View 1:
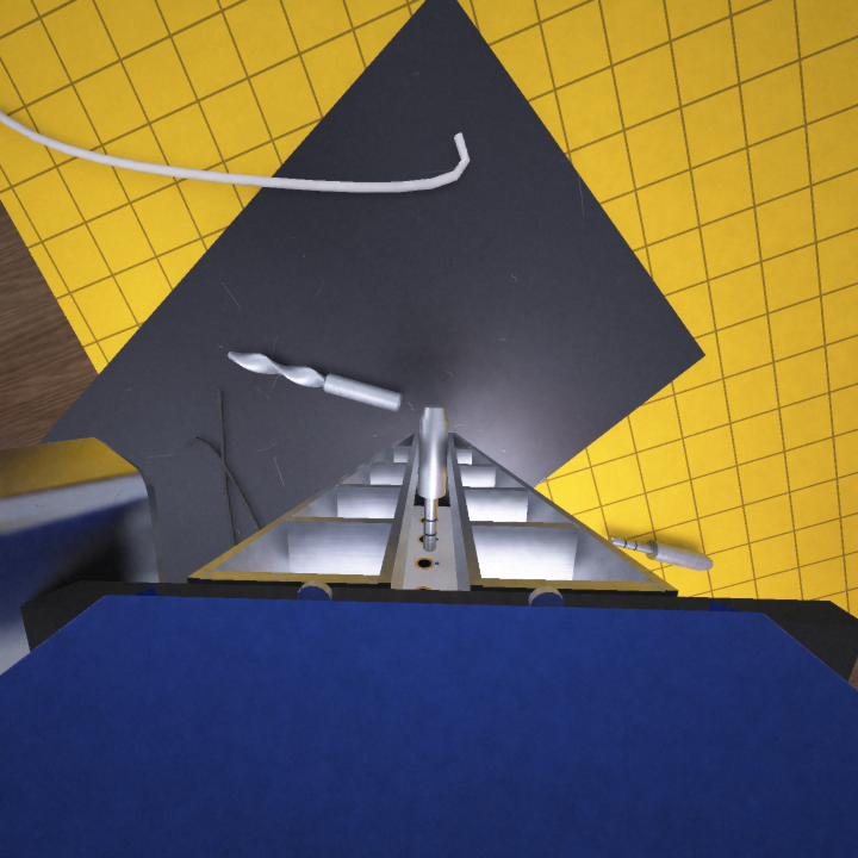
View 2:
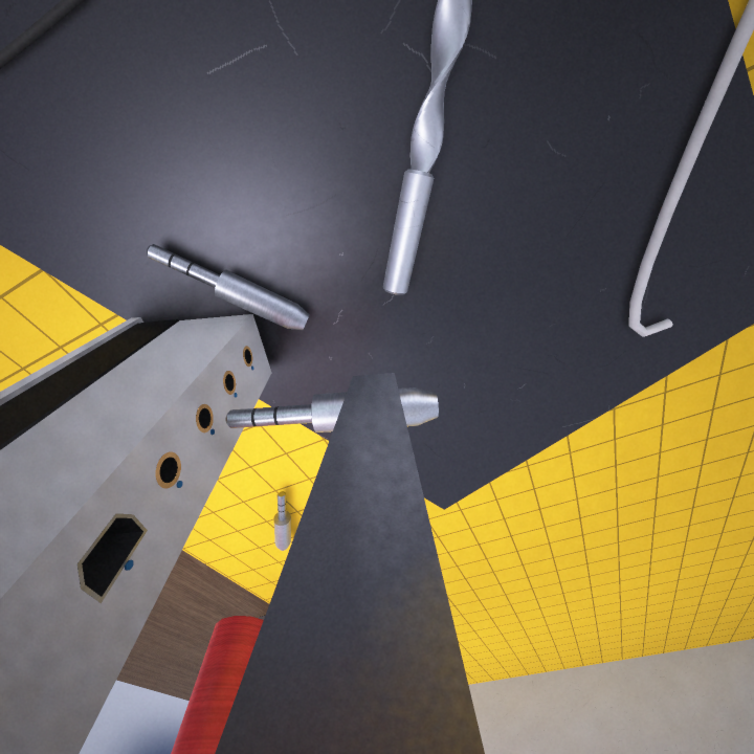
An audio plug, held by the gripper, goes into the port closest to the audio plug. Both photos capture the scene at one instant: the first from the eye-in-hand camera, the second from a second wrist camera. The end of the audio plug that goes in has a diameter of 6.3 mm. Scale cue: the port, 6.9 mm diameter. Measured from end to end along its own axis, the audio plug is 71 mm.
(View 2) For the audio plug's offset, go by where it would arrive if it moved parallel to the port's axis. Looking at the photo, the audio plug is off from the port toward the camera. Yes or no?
No
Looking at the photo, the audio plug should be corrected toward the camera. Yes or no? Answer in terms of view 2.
Yes
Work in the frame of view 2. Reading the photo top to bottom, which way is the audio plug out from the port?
Toward the bottom
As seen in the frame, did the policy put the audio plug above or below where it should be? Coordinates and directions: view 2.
Below
